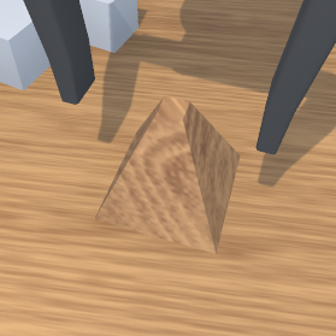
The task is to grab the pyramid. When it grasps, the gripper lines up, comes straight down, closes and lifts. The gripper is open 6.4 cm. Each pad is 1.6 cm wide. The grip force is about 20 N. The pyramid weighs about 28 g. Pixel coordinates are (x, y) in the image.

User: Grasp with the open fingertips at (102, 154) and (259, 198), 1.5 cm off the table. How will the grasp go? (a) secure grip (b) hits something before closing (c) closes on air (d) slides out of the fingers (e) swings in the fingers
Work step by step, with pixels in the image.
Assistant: Way in: clear.
The fingers overlap it by 3.1 cm from their tips.
Width at the pads: 3.6 cm
Once gripped, the pads press on it about 25° from head-on.
Weight: about 28 g
Center of mass: (172, 164), 0.5 cm horizontally from the middle of where it's gripped
The pads can hold that.
Answer: a
